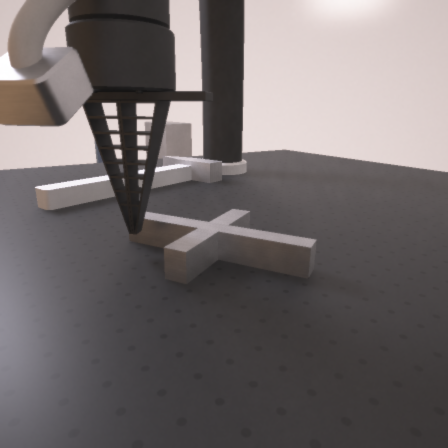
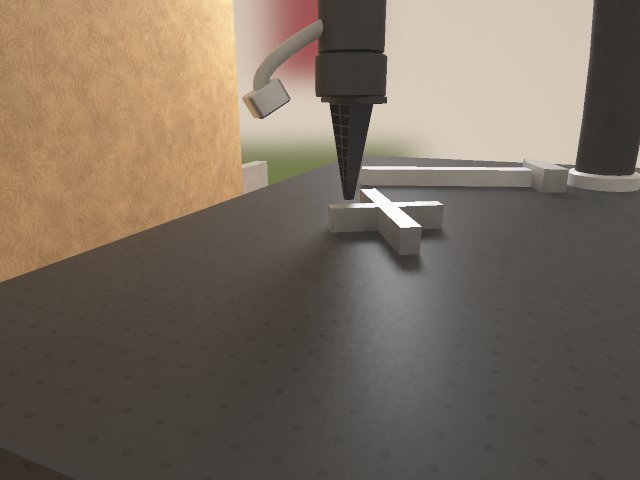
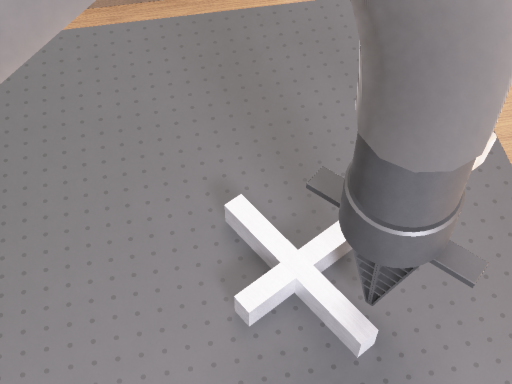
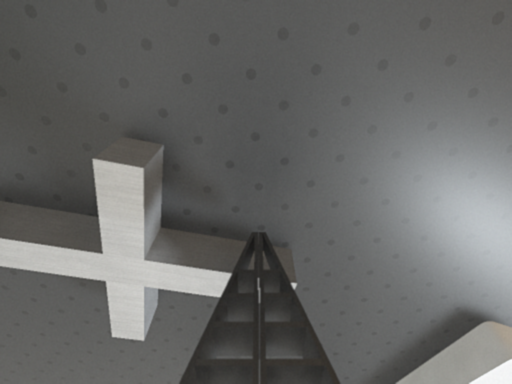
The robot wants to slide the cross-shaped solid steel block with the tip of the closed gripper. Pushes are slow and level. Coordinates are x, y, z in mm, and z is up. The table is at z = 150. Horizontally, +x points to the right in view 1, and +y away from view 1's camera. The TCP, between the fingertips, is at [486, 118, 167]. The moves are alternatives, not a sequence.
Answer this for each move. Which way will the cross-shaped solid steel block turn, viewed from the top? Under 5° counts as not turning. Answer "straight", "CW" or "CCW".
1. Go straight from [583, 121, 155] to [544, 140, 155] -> CCW
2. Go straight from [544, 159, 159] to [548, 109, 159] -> straight
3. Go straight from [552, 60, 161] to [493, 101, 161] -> CW
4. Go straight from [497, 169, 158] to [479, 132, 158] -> CCW
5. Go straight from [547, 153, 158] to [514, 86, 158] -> CCW
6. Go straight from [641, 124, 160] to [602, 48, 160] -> CW
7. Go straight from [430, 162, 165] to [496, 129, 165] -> straight
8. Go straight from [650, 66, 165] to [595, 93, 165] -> straight
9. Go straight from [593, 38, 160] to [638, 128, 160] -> CCW
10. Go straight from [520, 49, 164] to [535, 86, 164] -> straight
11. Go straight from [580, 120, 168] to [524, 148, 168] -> CCW
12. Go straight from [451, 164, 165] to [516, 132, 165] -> straight
